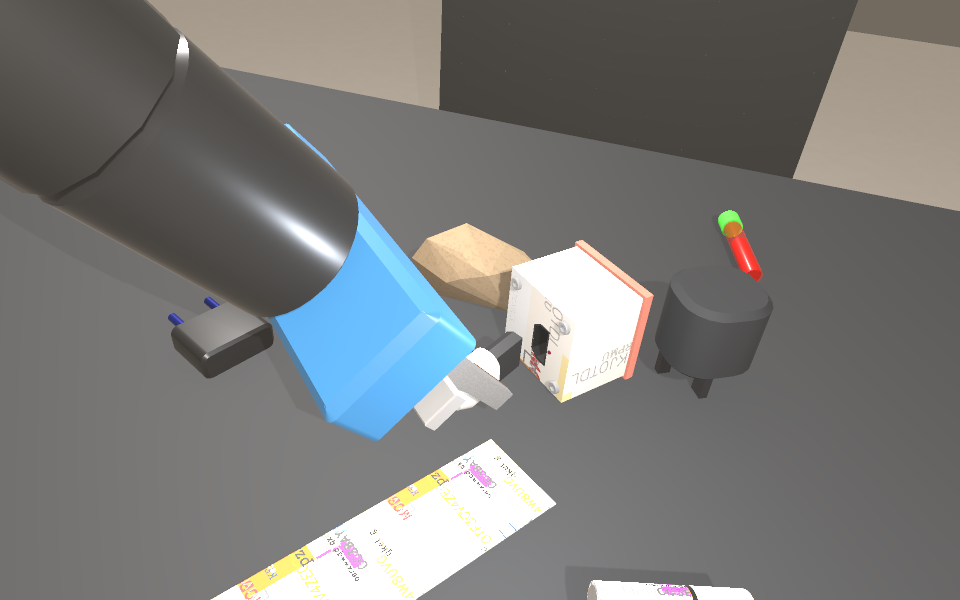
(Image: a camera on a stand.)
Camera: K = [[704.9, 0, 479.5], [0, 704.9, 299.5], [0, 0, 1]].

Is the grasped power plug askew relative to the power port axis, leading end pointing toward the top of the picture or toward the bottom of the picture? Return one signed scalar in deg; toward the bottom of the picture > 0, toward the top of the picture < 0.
-14.9
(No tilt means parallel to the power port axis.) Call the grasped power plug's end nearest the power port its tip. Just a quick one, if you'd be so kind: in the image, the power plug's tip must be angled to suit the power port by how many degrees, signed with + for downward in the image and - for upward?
+14.9°
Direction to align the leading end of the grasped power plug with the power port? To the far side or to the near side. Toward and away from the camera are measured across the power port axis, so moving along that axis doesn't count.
Far side
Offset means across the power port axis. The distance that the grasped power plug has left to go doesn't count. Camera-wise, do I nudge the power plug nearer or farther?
farther
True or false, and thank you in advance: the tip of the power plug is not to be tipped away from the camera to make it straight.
True
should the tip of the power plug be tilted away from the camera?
no
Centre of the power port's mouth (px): [539, 342]
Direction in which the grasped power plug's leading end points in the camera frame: [0.67, -0.48, 0.56]
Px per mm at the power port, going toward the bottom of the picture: 2.2
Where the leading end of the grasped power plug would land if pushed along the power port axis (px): [541, 335]
